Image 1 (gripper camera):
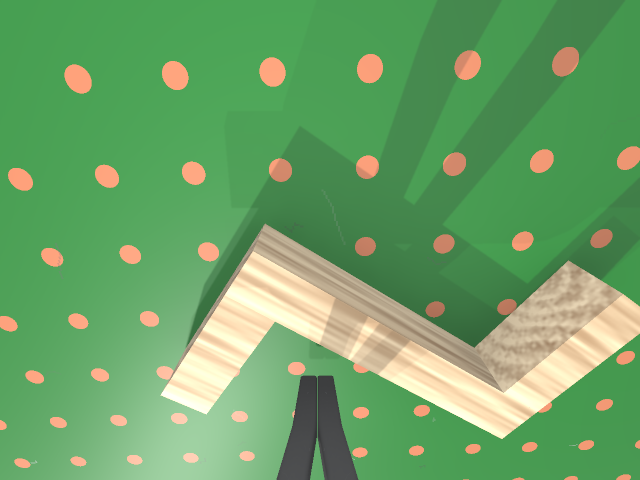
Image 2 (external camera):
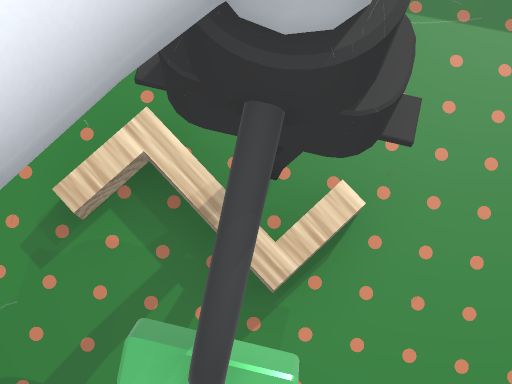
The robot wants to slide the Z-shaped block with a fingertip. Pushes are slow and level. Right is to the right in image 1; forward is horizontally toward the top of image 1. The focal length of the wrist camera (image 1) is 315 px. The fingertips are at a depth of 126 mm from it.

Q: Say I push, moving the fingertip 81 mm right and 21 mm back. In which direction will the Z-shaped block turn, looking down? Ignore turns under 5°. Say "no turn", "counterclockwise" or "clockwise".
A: no turn

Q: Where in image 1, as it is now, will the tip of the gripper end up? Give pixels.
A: (506, 417)

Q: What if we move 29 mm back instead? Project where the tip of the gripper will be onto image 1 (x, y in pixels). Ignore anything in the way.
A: (317, 433)

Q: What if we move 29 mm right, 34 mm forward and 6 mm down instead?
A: (393, 303)

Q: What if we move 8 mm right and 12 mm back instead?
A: (335, 404)

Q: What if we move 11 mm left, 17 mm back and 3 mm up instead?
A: (290, 420)

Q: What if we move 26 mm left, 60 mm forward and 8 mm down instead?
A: (242, 237)
